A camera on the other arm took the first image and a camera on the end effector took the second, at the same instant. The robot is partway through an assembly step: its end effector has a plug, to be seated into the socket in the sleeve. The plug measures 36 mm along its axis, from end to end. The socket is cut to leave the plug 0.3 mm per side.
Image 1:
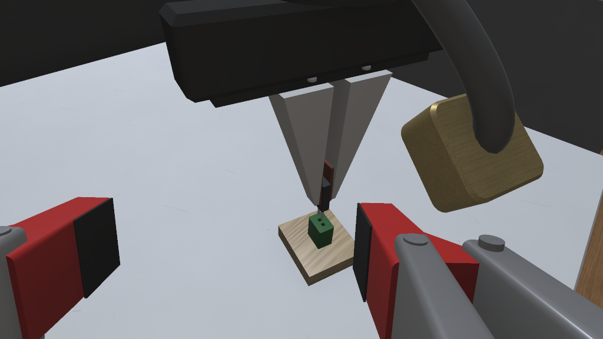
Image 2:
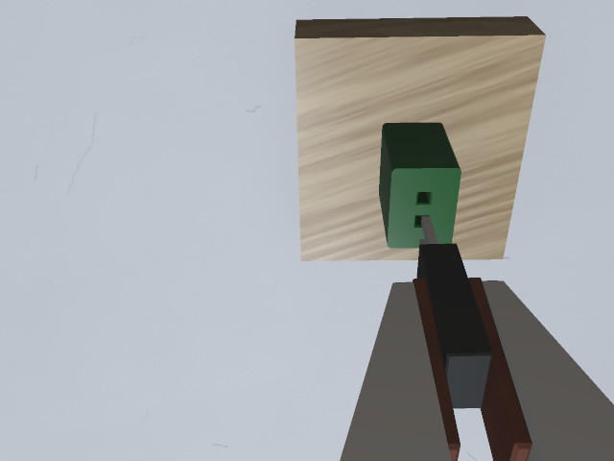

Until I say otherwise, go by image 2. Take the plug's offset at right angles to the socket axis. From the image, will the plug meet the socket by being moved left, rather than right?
No
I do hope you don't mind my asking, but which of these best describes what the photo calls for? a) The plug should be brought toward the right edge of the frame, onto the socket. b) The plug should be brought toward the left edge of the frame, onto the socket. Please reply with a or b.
a
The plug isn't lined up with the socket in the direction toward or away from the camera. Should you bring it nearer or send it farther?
Nearer
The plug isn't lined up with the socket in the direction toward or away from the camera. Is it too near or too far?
Too far
